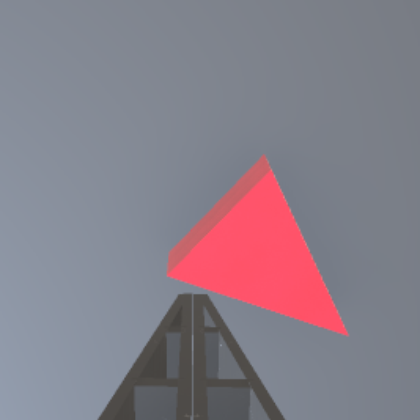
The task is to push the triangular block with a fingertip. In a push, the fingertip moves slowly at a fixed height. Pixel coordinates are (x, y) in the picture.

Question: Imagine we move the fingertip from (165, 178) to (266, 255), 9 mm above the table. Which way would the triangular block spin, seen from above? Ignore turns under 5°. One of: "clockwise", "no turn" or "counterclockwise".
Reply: no turn
